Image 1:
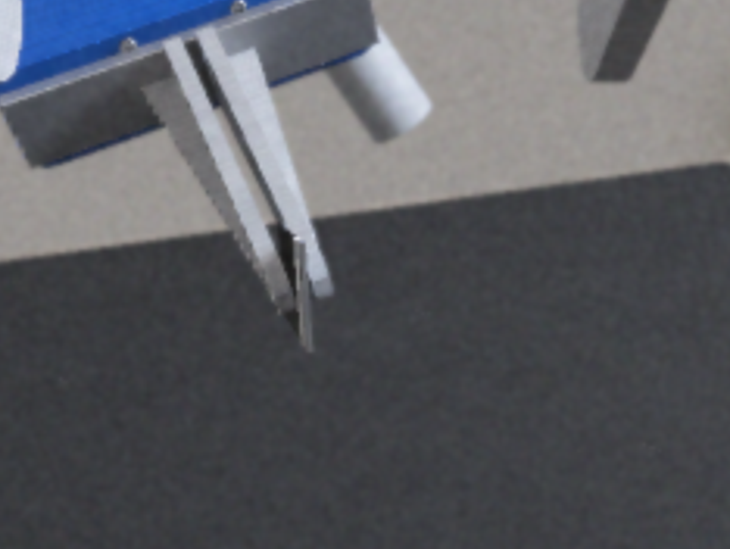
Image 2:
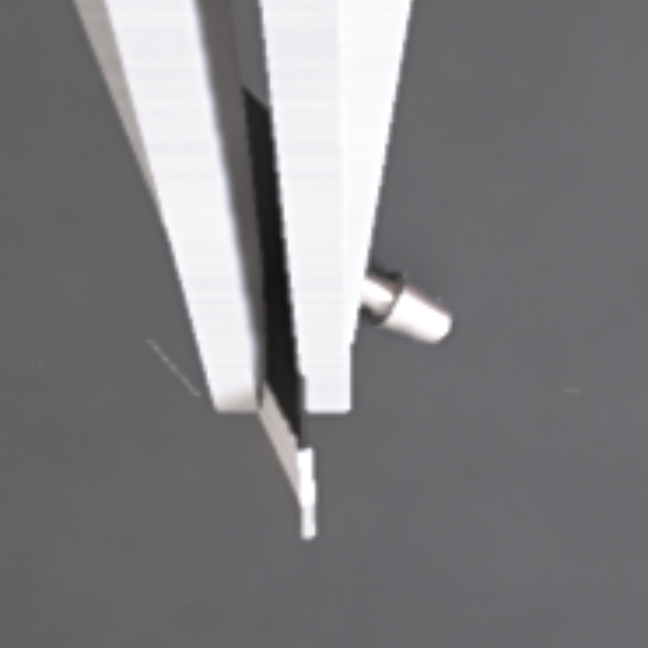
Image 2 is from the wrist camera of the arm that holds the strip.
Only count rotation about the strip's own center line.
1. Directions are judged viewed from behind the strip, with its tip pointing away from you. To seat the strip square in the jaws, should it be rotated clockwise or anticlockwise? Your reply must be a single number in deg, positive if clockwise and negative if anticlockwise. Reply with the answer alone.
16
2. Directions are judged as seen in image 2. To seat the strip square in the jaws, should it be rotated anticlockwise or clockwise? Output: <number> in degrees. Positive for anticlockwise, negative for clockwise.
-16
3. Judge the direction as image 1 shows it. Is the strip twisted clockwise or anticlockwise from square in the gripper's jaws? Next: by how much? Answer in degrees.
16° clockwise
